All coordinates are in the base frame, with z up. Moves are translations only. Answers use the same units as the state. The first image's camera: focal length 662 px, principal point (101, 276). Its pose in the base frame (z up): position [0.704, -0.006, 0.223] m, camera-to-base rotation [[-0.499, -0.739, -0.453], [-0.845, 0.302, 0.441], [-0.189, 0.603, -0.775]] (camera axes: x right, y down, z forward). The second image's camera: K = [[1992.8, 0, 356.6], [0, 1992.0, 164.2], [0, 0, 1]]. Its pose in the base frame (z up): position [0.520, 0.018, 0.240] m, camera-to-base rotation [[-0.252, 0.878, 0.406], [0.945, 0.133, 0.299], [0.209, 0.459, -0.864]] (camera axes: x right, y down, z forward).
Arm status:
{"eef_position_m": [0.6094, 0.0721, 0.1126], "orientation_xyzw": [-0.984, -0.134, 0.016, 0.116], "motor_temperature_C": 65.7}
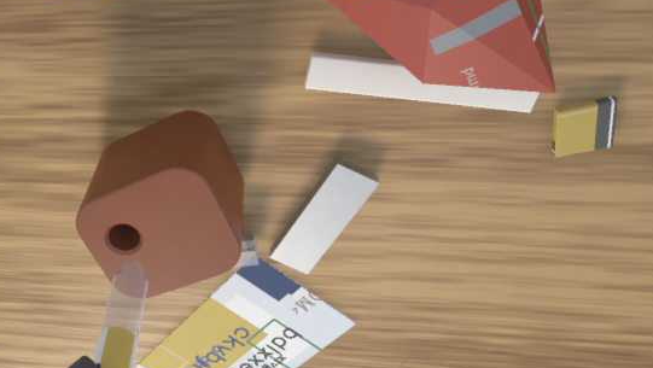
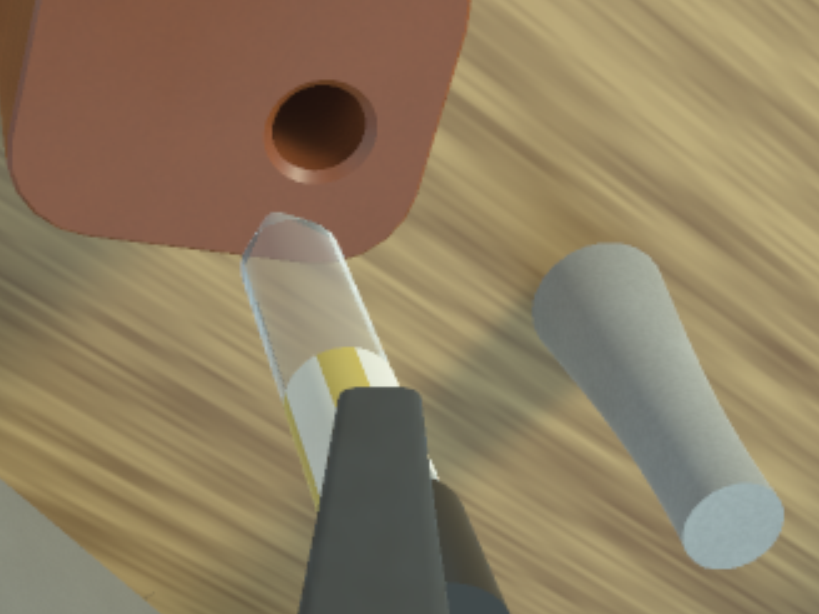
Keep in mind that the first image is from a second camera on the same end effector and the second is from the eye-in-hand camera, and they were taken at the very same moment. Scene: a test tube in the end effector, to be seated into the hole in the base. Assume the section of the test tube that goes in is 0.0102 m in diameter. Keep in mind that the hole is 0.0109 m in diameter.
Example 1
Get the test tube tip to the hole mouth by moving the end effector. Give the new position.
[0.6077, 0.0807, 0.0923]
